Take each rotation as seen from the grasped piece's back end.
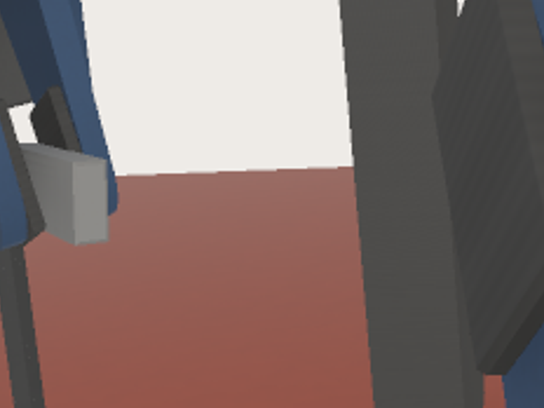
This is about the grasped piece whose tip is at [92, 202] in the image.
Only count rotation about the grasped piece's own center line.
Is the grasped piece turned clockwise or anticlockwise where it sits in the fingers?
Anticlockwise

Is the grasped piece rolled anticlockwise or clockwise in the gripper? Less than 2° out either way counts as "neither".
Anticlockwise
